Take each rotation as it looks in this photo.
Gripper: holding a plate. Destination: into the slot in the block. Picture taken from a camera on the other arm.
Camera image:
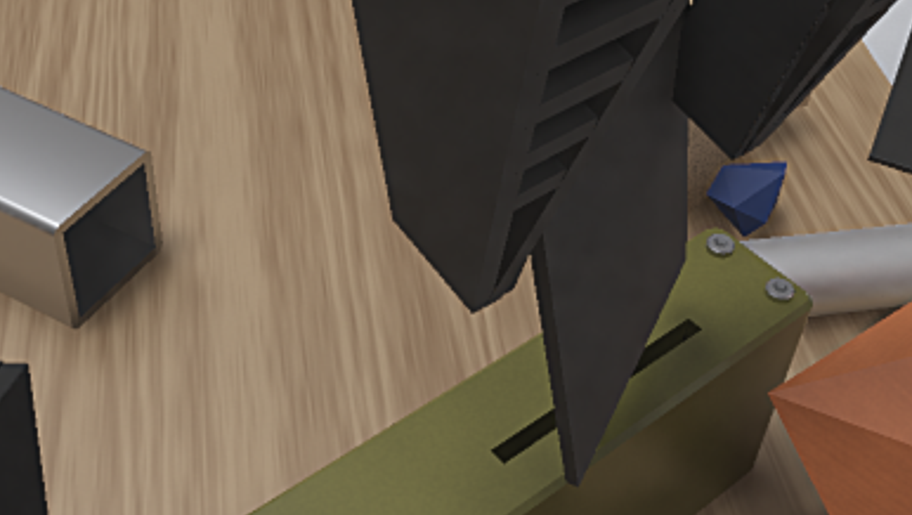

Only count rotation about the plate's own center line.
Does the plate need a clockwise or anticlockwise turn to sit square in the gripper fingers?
Clockwise
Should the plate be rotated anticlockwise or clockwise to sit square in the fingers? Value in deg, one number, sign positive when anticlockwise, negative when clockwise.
-22
